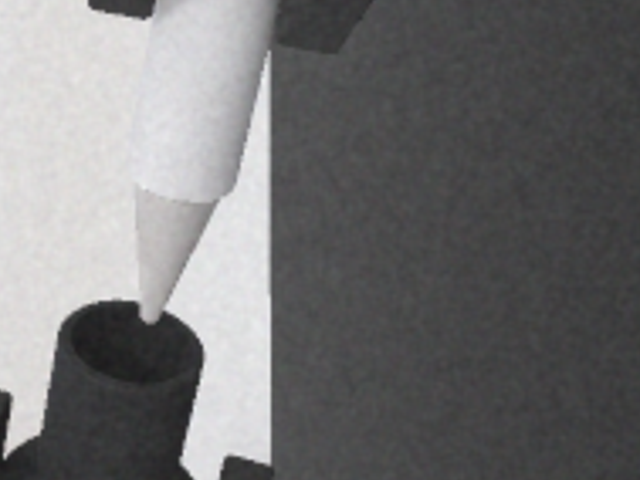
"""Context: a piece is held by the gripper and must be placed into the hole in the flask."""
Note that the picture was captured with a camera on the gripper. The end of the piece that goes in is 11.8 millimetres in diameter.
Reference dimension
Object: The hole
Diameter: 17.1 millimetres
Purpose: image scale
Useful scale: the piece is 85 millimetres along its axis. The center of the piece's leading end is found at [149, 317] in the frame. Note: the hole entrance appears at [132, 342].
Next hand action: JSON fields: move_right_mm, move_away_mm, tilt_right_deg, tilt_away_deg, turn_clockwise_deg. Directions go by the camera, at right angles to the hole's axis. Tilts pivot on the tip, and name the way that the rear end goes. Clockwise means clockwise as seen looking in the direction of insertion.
{"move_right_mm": -1.7, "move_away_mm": 2.3, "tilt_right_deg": 0, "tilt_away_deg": 3, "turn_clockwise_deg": 0}
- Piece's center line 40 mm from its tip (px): [206, 49]
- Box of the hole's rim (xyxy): [70, 305, 192, 383]
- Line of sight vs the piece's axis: 52 degrees
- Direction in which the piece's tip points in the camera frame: [-0.17, 0.88, 0.44]
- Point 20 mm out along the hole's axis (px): [157, 218]
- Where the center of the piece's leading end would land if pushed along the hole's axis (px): [141, 355]
